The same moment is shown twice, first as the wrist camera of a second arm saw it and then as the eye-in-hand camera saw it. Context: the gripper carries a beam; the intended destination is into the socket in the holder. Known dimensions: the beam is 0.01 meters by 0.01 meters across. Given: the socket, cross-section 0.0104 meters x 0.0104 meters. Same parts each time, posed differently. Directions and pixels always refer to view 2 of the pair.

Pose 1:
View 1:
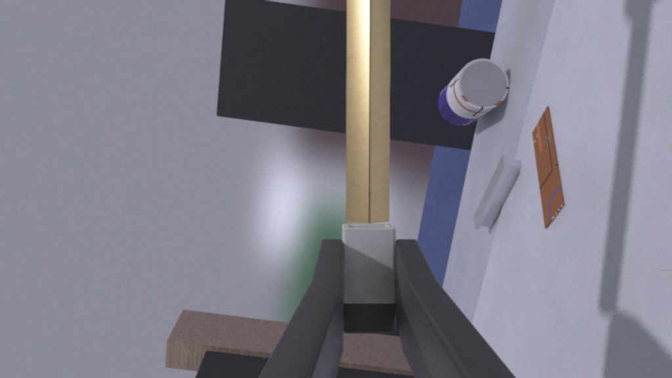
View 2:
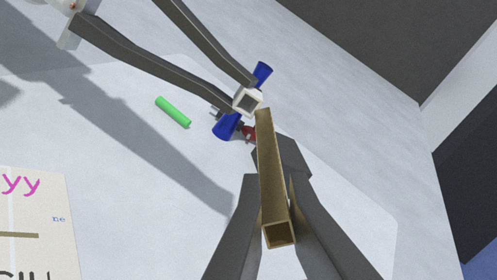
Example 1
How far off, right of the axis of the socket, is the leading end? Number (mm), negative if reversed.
9
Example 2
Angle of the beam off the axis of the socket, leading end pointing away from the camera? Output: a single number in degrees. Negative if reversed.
0
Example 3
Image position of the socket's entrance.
(247, 104)
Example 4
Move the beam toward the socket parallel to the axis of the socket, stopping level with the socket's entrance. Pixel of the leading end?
(263, 115)

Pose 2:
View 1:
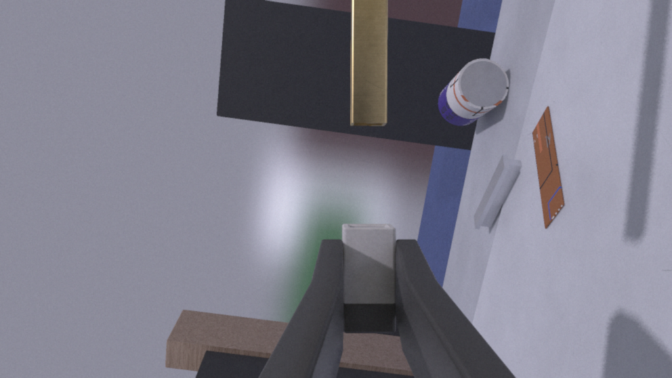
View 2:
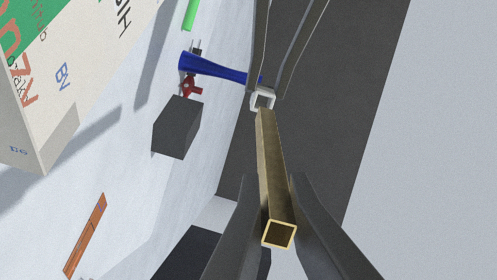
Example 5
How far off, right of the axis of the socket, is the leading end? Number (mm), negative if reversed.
0
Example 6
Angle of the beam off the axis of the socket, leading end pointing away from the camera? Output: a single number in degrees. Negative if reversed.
0
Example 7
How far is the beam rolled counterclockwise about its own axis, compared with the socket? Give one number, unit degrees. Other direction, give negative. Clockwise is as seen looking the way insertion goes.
0
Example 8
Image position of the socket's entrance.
(262, 103)
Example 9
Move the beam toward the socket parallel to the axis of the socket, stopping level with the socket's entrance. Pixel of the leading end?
(262, 103)

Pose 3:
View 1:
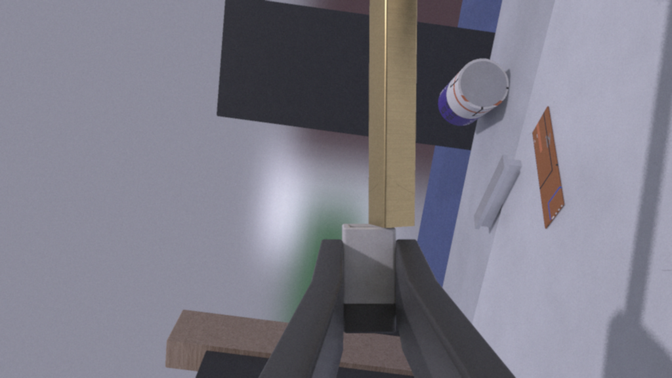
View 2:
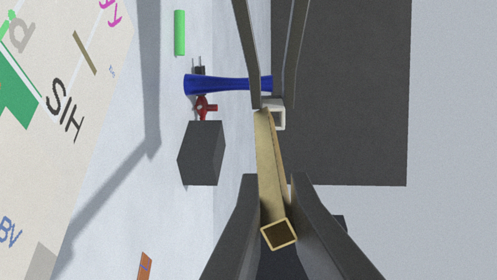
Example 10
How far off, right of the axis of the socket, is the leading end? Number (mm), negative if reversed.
-6
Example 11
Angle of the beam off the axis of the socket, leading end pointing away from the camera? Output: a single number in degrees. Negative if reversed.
3
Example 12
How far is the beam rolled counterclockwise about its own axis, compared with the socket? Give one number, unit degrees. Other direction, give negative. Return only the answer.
25
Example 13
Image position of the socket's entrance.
(273, 119)
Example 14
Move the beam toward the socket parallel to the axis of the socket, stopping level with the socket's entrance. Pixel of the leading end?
(263, 115)
